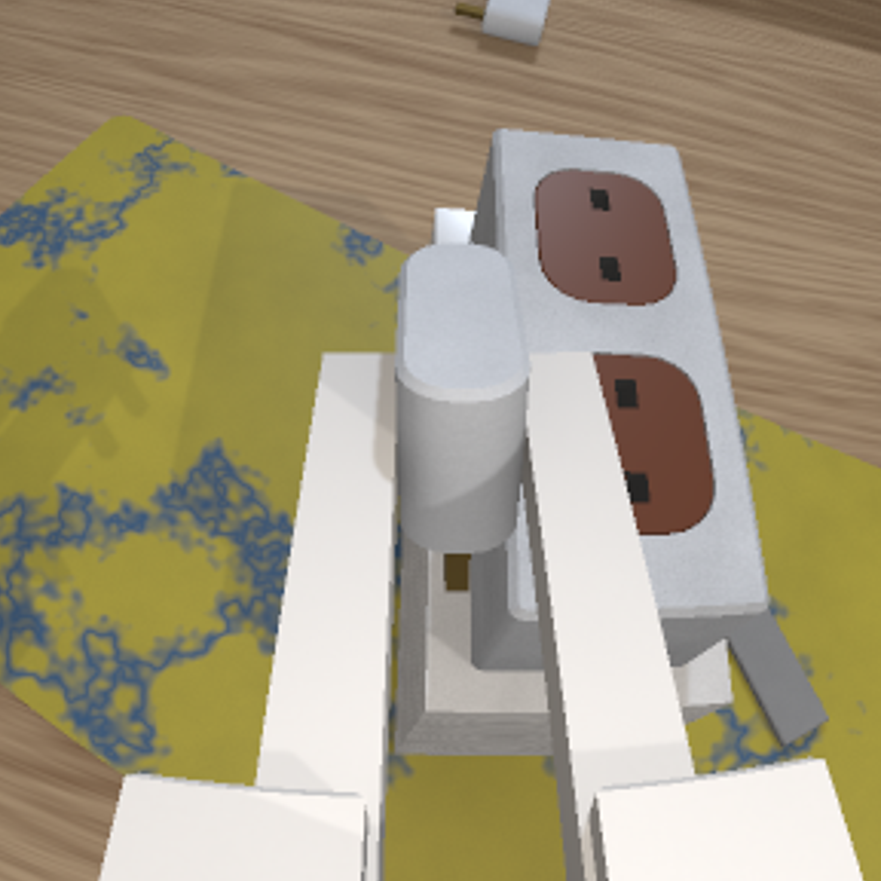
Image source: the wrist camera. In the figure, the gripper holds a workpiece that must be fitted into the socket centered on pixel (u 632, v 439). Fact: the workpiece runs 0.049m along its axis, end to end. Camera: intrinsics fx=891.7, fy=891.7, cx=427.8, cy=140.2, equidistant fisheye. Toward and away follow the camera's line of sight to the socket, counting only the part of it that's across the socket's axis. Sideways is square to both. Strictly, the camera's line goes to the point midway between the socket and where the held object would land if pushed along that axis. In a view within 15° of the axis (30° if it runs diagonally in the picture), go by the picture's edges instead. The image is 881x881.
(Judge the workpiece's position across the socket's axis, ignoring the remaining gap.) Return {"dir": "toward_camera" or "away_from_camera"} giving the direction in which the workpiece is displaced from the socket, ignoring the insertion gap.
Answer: {"dir": "toward_camera"}
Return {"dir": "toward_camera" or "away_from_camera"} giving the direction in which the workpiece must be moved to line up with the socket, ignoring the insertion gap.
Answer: {"dir": "away_from_camera"}
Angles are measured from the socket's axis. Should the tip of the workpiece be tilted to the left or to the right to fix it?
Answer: The tip should be tilted to the left.
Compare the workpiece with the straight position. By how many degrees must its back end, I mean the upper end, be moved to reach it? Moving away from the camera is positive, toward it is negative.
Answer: -16°
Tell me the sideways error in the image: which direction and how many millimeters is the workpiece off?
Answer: Left, 20.9 mm
